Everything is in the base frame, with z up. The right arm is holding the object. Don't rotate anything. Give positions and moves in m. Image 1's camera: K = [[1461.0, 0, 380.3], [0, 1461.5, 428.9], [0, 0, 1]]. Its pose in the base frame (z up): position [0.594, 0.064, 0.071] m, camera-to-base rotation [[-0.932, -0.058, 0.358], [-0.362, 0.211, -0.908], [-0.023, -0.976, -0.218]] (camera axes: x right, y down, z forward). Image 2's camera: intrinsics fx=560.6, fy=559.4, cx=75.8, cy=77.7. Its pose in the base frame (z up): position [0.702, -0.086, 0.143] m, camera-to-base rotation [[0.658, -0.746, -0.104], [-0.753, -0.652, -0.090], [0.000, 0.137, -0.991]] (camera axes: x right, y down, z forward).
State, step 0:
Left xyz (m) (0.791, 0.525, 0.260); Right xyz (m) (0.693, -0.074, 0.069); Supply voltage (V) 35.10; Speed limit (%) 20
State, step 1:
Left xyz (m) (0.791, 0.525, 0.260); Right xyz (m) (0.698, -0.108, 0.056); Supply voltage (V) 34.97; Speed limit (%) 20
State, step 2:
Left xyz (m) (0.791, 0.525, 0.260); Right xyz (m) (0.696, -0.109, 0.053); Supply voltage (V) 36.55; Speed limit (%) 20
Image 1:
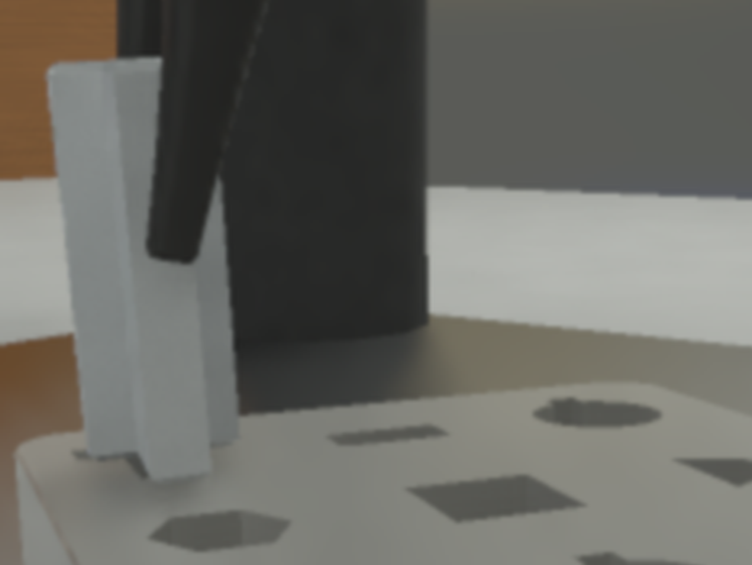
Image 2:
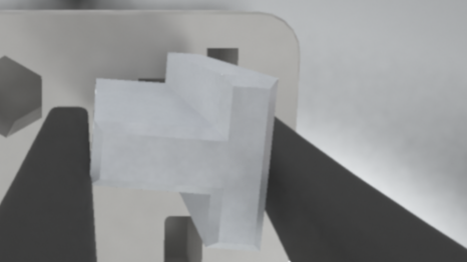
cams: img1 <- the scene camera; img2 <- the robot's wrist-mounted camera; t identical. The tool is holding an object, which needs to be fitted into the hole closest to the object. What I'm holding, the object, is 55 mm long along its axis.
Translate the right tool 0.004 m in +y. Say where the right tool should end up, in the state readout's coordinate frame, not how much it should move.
(0.696, -0.105, 0.053)
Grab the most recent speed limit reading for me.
20%
